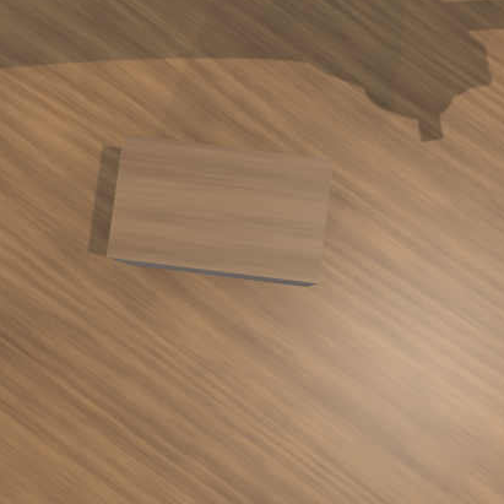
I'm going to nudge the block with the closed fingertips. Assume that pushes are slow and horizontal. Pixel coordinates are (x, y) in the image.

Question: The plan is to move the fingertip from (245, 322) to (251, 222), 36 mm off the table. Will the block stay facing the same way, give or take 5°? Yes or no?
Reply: No
